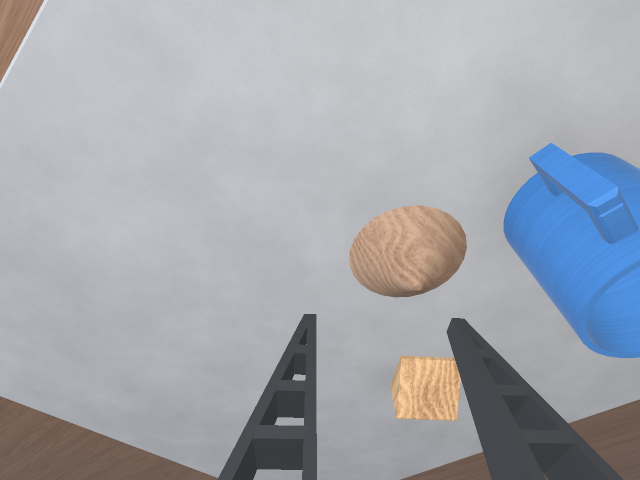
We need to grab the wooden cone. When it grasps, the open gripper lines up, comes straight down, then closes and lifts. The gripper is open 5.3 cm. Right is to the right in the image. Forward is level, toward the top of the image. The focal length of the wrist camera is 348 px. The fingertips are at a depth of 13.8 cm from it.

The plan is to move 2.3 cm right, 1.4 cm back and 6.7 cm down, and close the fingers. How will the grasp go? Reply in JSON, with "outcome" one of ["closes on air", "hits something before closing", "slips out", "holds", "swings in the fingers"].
{"outcome": "closes on air"}

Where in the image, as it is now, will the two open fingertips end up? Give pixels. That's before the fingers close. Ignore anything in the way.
[357, 247] and [448, 250]

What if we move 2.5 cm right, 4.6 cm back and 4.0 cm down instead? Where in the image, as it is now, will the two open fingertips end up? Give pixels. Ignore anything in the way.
[361, 320] and [454, 323]

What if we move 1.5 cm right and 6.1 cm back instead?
[347, 404] and [452, 406]

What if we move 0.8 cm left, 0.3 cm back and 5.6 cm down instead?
[301, 243] and [400, 247]

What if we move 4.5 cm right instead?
[431, 320] and [563, 324]
